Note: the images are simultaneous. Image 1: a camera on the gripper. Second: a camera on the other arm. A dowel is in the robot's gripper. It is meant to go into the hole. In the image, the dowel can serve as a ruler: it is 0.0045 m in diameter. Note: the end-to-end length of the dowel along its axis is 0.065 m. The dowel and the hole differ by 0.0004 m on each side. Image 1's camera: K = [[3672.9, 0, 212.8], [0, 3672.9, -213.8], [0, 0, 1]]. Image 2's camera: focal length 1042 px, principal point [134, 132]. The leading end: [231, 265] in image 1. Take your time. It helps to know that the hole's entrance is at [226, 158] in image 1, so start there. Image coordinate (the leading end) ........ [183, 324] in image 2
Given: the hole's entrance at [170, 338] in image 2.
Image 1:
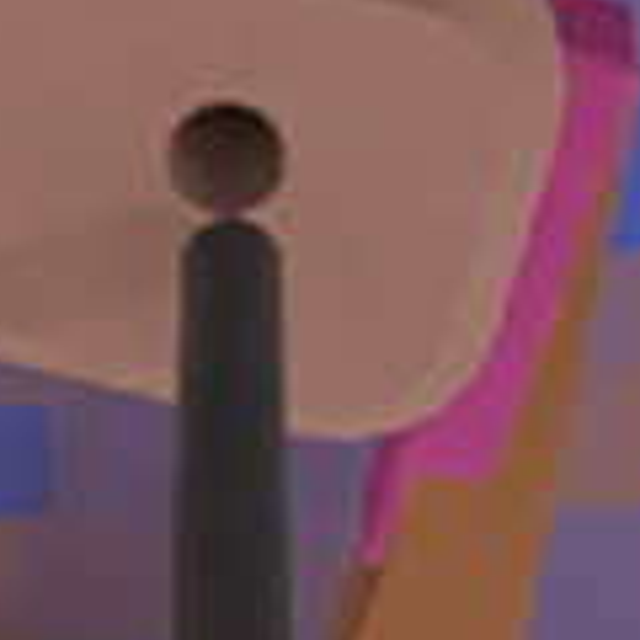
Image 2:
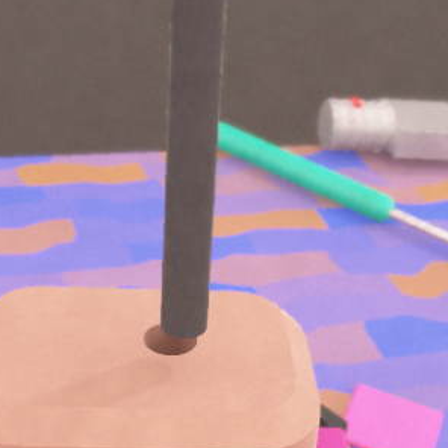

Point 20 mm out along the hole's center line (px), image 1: [225, 348]
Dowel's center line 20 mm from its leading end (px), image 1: [231, 473]
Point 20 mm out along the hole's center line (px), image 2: [177, 158]
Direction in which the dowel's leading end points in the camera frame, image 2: [-0.02, 0.91, 0.42]
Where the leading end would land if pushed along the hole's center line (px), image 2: [182, 358]
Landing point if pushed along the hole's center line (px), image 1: [231, 229]
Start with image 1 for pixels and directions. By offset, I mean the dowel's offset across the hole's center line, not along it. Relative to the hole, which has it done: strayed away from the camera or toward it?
away
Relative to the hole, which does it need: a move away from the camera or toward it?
toward
